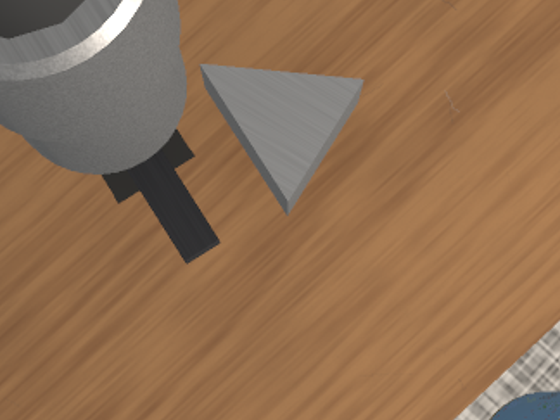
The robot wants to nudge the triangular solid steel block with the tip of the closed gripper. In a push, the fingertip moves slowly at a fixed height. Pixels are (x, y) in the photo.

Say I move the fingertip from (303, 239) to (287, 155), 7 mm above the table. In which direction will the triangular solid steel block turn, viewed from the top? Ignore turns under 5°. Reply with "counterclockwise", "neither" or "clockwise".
clockwise
